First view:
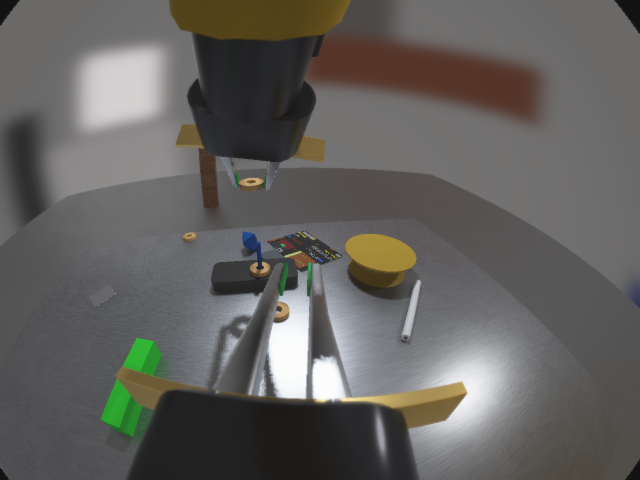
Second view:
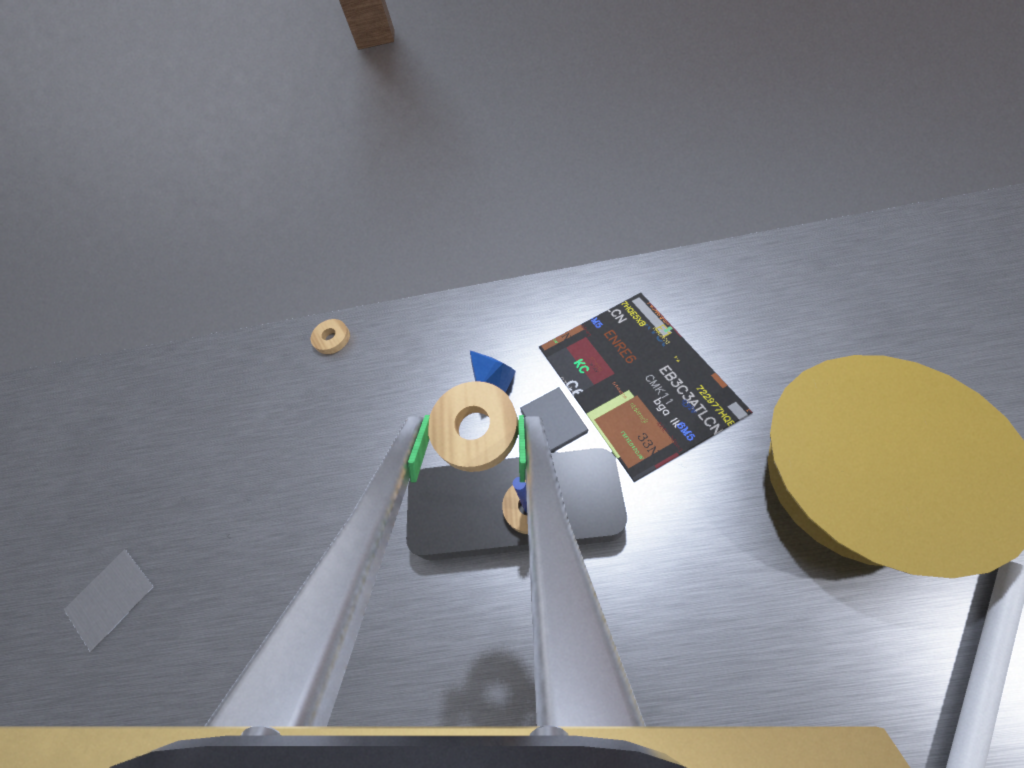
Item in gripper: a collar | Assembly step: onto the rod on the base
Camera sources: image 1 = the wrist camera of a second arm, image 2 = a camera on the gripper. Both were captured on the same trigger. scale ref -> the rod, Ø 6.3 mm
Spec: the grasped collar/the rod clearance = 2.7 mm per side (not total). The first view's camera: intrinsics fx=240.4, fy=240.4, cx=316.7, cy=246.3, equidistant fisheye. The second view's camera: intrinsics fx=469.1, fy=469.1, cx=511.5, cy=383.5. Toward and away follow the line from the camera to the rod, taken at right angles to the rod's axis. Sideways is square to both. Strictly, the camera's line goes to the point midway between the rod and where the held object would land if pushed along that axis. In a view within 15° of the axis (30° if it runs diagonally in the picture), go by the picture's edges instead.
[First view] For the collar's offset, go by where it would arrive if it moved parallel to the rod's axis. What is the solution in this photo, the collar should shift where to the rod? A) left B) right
B

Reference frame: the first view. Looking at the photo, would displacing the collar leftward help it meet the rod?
No

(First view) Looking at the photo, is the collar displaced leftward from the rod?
Yes

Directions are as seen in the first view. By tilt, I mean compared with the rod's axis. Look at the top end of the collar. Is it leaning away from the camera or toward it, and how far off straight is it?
Toward the camera, 4 degrees

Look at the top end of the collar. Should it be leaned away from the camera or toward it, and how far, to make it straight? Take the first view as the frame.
Away from the camera, 4 degrees

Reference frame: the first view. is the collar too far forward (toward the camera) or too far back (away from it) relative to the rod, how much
too far forward, 5 mm

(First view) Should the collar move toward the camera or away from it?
away

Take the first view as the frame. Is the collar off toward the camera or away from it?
toward
